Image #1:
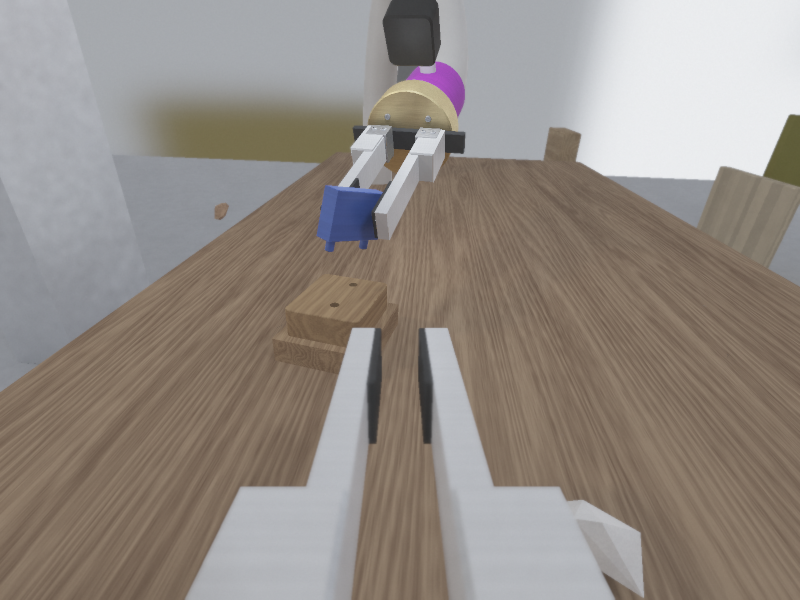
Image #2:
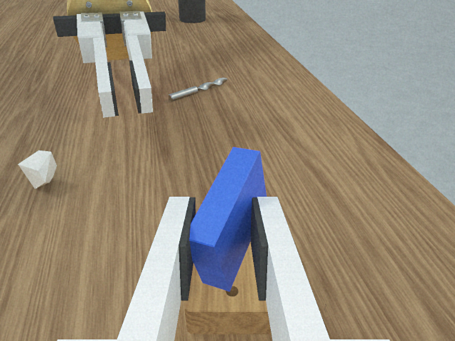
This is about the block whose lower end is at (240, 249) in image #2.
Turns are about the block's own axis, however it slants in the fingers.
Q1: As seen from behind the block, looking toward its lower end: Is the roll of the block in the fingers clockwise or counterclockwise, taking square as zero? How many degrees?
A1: 23° clockwise
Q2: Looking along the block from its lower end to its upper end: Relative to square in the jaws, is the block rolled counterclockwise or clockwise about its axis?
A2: counterclockwise
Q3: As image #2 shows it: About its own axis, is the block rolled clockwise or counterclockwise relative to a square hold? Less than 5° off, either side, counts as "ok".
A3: clockwise
